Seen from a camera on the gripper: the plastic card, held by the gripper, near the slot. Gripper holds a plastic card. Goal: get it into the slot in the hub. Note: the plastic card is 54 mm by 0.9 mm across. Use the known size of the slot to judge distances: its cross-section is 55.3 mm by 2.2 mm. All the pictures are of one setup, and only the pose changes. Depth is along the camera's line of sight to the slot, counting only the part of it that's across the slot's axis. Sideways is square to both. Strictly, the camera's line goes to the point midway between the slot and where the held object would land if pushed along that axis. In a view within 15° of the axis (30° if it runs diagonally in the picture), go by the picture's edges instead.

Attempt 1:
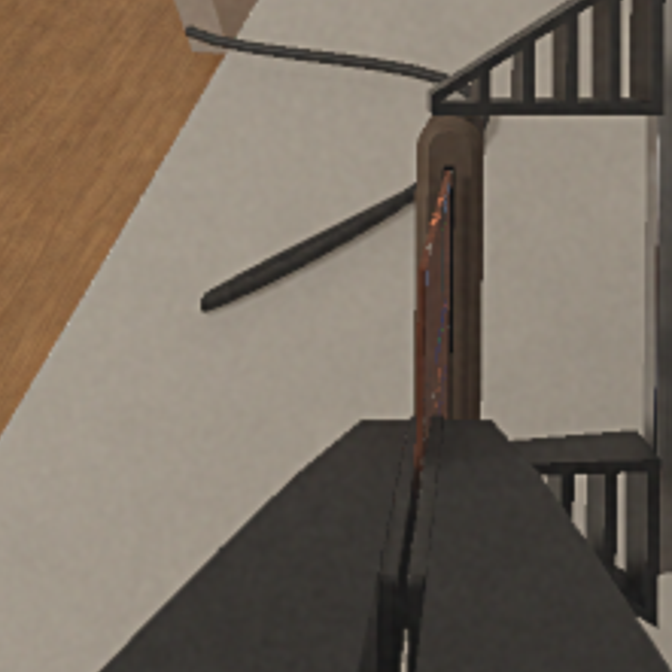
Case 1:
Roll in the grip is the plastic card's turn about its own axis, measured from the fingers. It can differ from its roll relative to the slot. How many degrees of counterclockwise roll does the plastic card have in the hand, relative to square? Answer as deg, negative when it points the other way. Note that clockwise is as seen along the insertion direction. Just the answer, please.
0.0

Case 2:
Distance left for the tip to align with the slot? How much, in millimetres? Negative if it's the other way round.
0.0

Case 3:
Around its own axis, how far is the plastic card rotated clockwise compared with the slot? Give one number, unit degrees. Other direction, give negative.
0.0

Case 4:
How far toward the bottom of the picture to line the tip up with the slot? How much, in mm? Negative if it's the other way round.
0.0

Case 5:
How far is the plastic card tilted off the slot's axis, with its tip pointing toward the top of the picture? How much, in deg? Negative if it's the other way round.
0.0

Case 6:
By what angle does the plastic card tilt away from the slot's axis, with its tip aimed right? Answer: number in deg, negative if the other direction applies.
0.0

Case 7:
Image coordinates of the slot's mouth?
[447, 311]

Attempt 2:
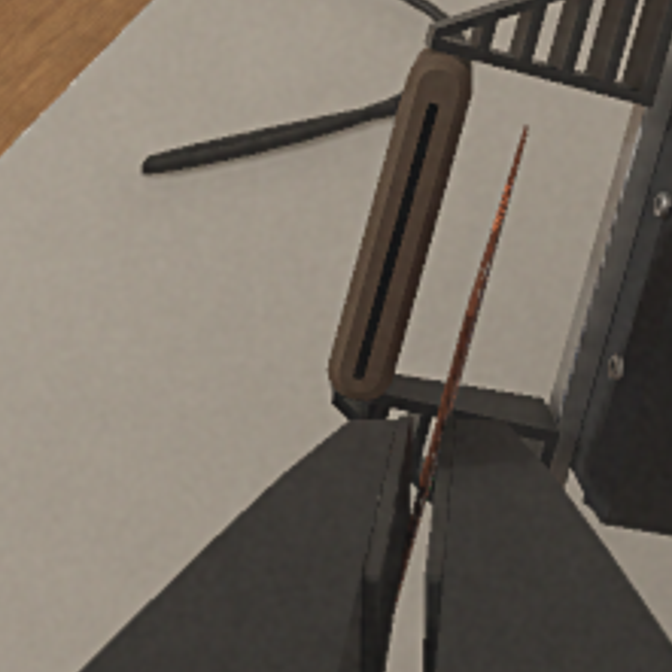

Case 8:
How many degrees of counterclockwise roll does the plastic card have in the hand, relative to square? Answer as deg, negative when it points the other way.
-13.8

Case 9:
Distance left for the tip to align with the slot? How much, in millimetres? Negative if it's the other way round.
18.1

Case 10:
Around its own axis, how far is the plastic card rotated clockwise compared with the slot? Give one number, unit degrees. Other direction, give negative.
-0.8

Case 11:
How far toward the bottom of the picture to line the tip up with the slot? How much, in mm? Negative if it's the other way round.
-2.5

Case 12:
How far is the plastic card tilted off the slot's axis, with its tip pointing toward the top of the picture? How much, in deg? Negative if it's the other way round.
5.2

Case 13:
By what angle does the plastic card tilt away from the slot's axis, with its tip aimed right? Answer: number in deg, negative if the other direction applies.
7.2

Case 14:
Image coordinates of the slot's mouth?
[395, 242]

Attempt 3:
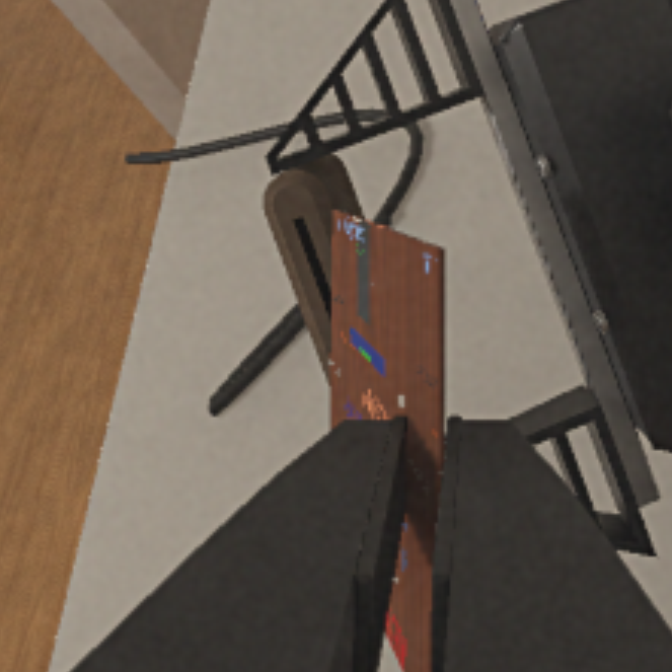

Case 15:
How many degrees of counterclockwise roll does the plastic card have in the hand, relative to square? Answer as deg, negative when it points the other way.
0.9

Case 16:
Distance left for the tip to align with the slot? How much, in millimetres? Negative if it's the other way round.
-1.8

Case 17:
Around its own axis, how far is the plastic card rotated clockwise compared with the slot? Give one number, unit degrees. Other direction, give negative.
21.1

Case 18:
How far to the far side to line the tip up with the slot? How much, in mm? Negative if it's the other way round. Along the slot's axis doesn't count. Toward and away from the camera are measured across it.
1.9

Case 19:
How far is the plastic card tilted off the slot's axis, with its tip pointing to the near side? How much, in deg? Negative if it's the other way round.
-12.1

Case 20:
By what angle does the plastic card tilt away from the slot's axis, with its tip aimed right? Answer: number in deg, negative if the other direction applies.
-12.0

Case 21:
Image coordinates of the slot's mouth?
[346, 349]

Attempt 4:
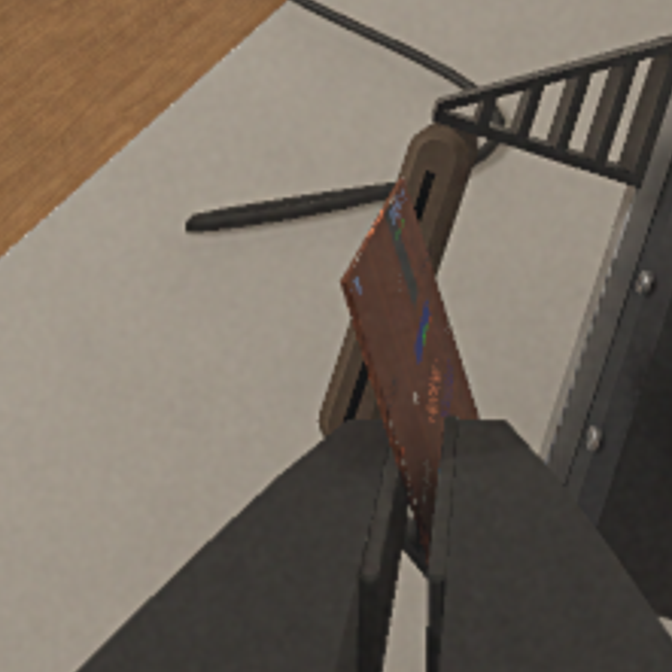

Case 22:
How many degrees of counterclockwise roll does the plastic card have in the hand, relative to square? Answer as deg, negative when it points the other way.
18.1

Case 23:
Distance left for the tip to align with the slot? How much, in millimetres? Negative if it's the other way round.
13.1

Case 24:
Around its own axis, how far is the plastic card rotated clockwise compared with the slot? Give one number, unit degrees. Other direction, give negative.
-35.8

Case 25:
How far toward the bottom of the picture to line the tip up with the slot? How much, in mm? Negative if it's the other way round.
1.4

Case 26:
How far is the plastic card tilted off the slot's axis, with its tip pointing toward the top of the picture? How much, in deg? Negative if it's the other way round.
1.2

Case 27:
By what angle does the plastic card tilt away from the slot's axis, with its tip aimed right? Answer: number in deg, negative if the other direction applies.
-3.3

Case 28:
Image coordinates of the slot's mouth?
[388, 300]

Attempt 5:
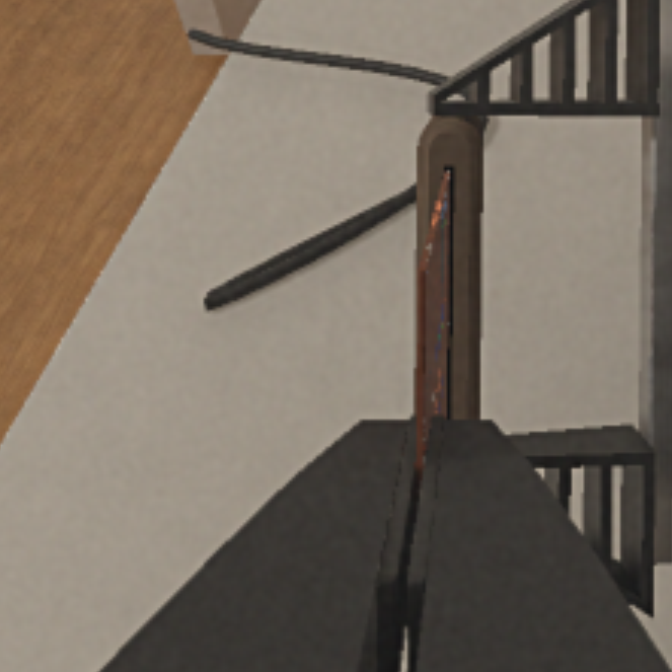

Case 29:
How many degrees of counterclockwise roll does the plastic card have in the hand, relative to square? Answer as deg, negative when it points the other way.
0.0

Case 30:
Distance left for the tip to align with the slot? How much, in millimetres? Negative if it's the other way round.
0.0

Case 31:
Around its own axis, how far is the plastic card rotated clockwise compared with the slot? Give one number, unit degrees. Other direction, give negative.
0.0

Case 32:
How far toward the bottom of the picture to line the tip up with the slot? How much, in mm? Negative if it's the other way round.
0.4

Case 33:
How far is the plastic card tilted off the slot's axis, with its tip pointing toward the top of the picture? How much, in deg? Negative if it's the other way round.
-0.1

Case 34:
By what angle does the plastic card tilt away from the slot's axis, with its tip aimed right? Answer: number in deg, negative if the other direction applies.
-0.2

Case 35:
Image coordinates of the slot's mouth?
[447, 308]

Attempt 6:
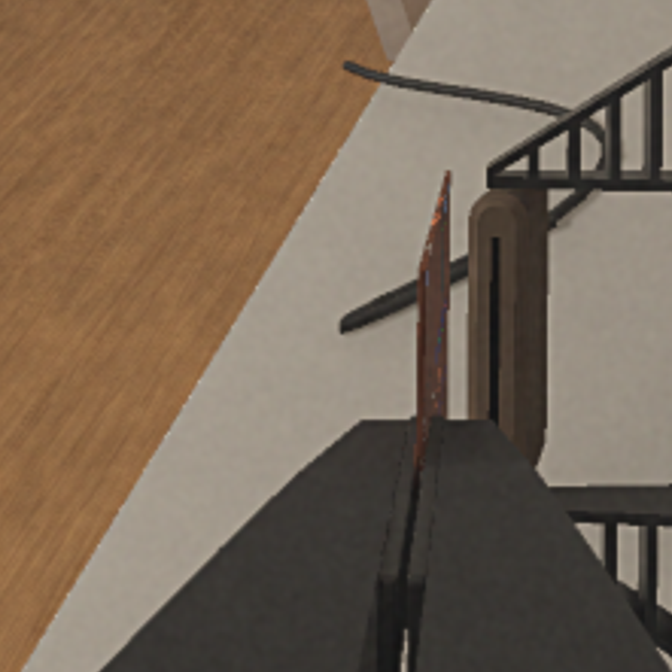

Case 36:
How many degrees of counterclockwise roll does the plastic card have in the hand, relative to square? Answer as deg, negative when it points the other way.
0.0

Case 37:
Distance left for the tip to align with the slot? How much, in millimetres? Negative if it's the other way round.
-4.7

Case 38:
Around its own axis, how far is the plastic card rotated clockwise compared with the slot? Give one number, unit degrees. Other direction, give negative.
0.0

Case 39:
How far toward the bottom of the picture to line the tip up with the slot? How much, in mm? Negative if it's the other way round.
17.8

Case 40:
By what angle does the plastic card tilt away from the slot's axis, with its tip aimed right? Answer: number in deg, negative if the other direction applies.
-10.5

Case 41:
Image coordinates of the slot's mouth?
[494, 369]

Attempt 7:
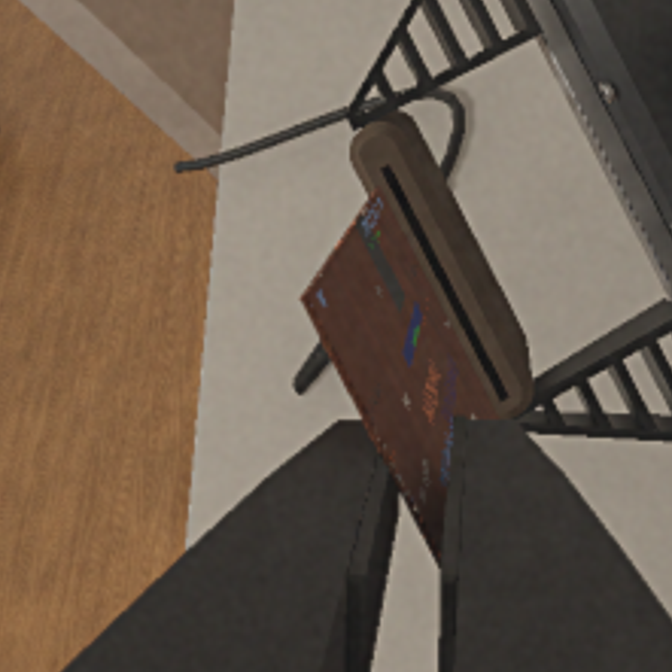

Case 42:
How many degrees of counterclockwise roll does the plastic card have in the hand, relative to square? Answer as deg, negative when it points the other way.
27.9

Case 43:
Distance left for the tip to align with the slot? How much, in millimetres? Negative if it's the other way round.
0.5

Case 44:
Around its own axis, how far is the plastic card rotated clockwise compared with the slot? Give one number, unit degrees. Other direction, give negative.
0.0

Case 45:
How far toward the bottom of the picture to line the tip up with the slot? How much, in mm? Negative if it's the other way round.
-0.3

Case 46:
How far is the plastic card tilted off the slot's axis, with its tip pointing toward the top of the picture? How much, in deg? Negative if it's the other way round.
-0.2

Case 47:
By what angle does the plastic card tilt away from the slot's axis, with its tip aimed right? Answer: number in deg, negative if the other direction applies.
0.1

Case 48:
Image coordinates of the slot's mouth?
[445, 283]

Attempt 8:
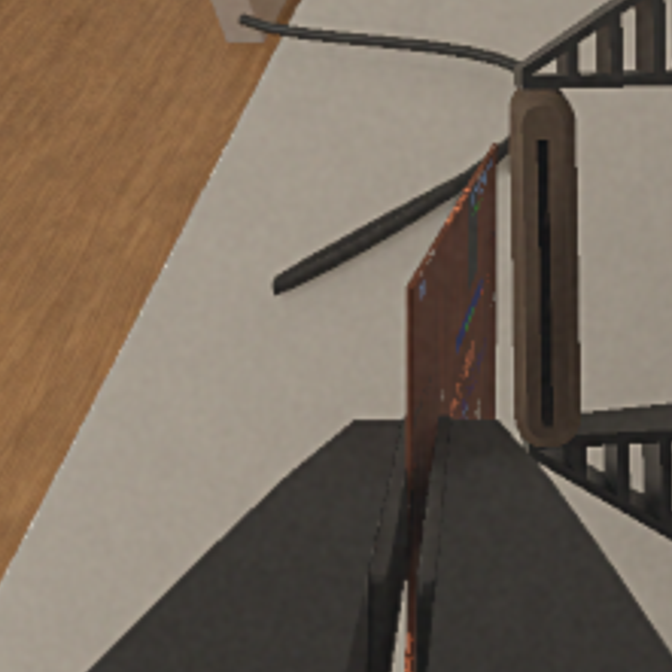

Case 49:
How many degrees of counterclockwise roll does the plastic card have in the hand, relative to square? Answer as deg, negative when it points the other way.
0.3

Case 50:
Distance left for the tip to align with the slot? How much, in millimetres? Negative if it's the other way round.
-9.7

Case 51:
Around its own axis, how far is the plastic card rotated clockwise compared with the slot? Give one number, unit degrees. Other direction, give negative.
1.7

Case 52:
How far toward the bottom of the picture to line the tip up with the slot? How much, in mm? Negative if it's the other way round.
0.9

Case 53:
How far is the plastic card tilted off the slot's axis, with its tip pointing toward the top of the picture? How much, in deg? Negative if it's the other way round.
3.9

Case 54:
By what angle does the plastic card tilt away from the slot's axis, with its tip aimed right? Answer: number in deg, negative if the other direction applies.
5.6

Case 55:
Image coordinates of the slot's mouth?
[545, 283]
